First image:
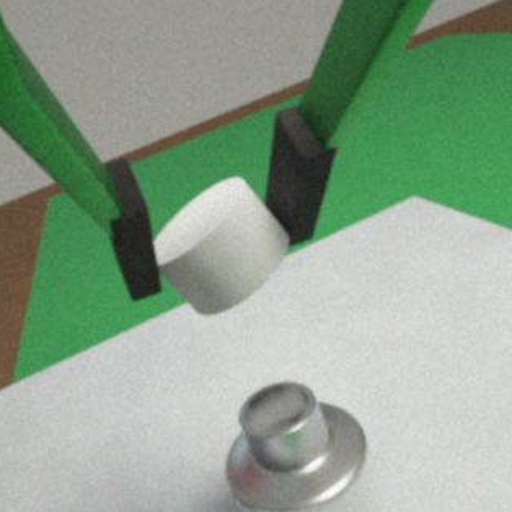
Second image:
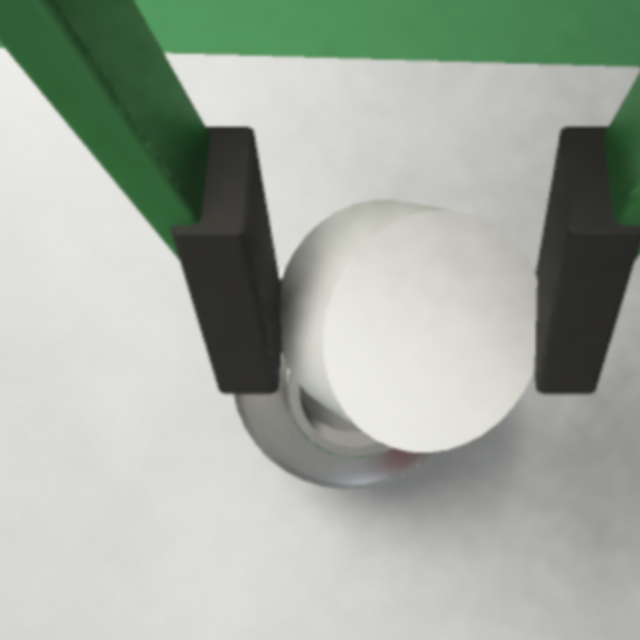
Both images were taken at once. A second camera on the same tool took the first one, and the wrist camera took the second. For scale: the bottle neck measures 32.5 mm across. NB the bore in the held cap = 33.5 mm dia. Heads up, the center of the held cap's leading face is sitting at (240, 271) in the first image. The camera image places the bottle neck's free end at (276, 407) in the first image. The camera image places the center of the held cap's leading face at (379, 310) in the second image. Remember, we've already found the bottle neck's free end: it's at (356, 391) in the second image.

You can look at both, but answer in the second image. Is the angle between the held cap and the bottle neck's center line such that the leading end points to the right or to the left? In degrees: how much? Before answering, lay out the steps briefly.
Leading end at (379, 310)
20 mm back along its center line: (433, 331)
If it were straight, that would be at (391, 323)
The difference has a component of 42.4 px to the right
At about 6.63 px/mm, that's 42.4 / 6.63 = 6.4 mm
Its tail end leans asin(6.4 / 20) = 19° that way, so its leading end points to the left
Answer: left, 19°

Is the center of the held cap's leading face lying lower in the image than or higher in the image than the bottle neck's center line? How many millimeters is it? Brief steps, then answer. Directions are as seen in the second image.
Leading end at (379, 310), bottle neck at (356, 391)
Gap along the axis ≈ 73.8 mm
Pushed straight on, it lands at (352, 278)
Its miss has a component of 113.0 px toward the top of the picture
Scale that way ≈ 4.26 px/mm
Offset = 113.0 / 4.26 = 26.5 mm
Answer: higher, 26.5 mm

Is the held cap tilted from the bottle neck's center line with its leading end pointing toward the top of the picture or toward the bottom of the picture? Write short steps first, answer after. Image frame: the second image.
Leading end at (379, 310)
20 mm back along its center line: (433, 331)
If it were straight, that would be at (391, 323)
The difference has a component of 9.2 px toward the bottom of the picture
At about 6.64 px/mm, that's 9.2 / 6.64 = 1.4 mm
Its tail end leans asin(1.4 / 20) = 4° that way, so its leading end points toward the top of the picture
Answer: up
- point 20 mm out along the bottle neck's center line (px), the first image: (260, 368)
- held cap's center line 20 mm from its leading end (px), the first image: (198, 224)
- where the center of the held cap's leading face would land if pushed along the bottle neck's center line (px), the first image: (306, 445)
